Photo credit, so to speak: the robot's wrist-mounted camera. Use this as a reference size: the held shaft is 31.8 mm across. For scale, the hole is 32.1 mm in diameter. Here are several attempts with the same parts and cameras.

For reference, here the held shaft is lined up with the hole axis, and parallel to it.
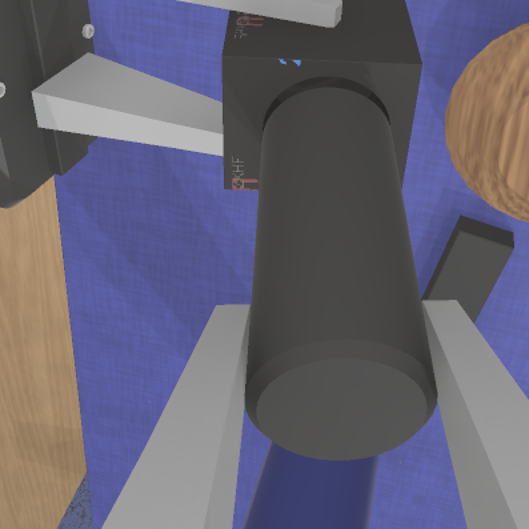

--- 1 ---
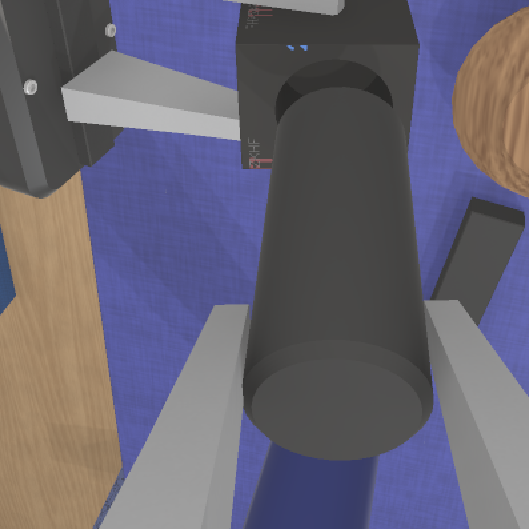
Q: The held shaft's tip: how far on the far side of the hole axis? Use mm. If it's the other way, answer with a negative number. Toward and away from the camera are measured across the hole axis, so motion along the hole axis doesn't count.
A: -4
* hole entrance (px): (334, 111)
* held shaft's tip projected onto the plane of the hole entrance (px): (337, 96)

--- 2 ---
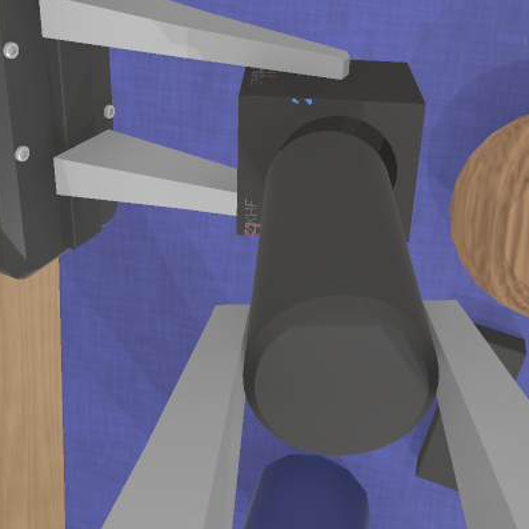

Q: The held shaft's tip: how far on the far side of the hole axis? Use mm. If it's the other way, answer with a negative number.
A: 1

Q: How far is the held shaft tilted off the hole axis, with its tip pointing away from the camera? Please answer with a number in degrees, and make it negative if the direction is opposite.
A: 2
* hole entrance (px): (336, 172)
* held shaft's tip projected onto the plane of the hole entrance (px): (326, 177)

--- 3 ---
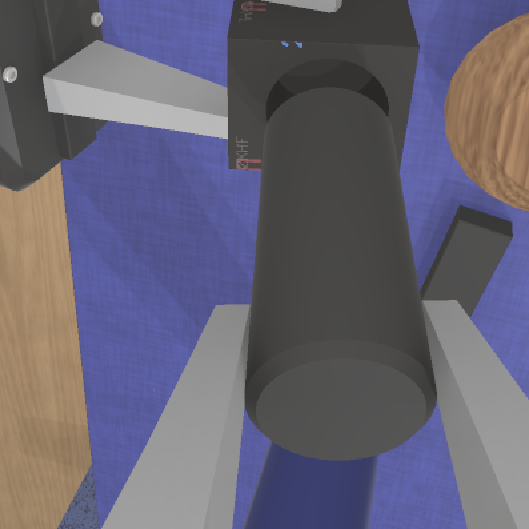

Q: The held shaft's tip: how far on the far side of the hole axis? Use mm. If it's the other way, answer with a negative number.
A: 0

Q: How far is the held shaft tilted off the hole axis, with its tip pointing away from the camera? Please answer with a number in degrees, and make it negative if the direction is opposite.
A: 0
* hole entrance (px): (327, 112)
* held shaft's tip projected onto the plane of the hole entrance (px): (327, 112)

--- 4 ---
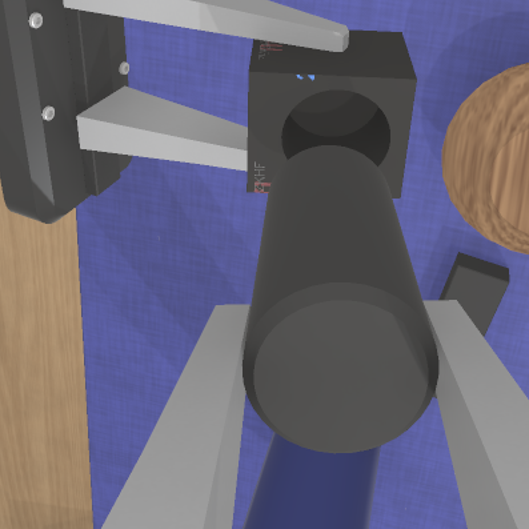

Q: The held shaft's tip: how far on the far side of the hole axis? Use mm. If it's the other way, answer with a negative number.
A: 2

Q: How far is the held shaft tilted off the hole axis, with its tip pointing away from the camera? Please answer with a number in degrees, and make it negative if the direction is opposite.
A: 13
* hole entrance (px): (336, 139)
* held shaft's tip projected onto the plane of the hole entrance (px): (325, 144)

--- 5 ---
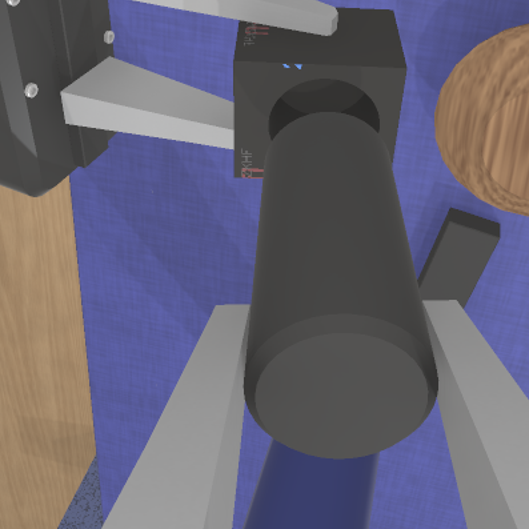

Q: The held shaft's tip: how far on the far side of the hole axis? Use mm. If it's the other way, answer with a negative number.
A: -6

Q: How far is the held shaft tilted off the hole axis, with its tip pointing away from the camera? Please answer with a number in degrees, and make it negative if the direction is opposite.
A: 8
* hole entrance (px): (324, 126)
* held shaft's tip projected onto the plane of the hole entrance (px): (324, 109)

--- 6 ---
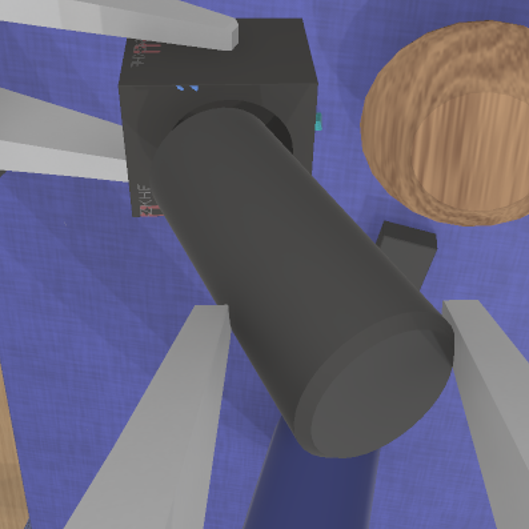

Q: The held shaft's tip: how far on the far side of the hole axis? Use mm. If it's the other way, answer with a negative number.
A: -3

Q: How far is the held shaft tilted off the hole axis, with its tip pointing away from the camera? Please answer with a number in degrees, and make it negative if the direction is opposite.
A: 3
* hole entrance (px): (230, 153)
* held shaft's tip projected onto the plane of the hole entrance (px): (210, 145)

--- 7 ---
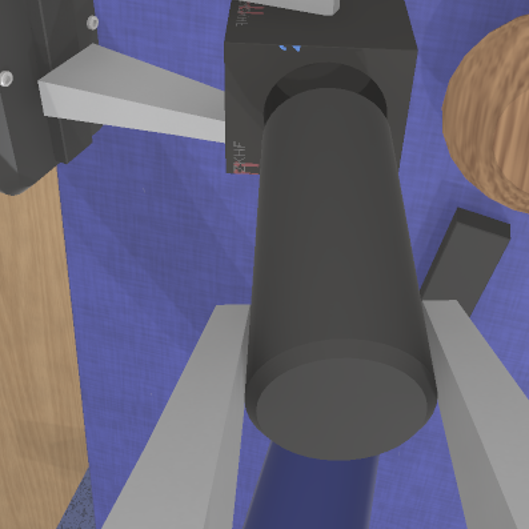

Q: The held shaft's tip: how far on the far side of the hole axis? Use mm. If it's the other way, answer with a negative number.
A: 0

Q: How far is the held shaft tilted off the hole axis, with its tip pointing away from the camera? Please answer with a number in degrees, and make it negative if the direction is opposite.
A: 0
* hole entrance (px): (325, 116)
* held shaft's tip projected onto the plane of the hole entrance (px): (325, 116)
